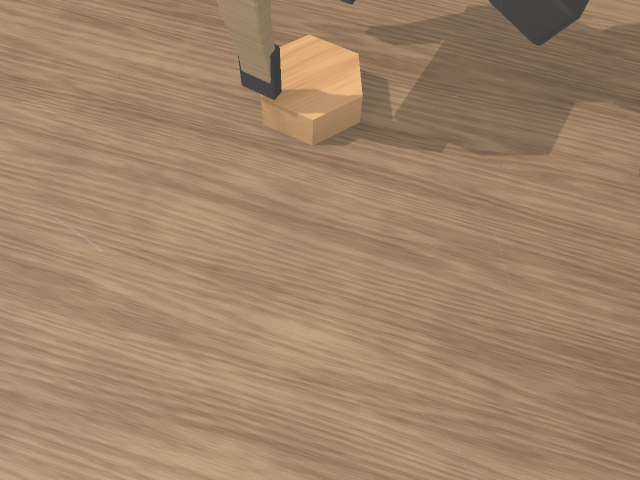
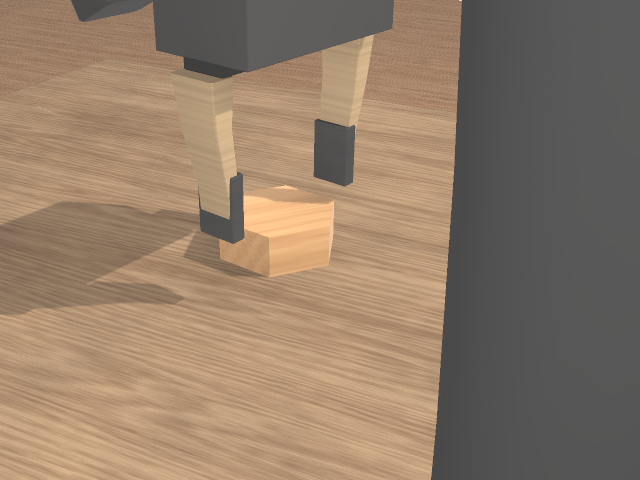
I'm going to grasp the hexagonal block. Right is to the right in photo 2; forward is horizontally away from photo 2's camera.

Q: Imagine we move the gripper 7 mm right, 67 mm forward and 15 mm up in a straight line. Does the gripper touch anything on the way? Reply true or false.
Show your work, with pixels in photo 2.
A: Path of the gripper's tip: [281, 205] to [299, 135]
Height above the table: 35 mm to 50 mm
Nothing is in the way.
Answer: false
